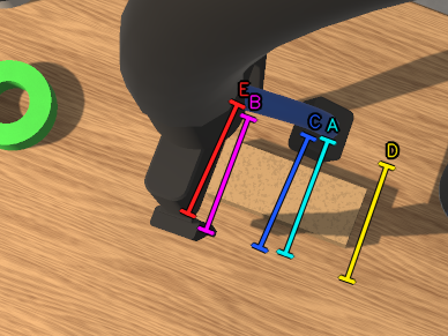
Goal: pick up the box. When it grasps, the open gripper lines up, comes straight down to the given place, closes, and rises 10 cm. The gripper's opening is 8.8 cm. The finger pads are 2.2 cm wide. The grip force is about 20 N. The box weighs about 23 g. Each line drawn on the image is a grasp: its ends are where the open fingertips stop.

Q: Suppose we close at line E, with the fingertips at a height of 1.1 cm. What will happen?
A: It's held firmly, and lifts cleanly.
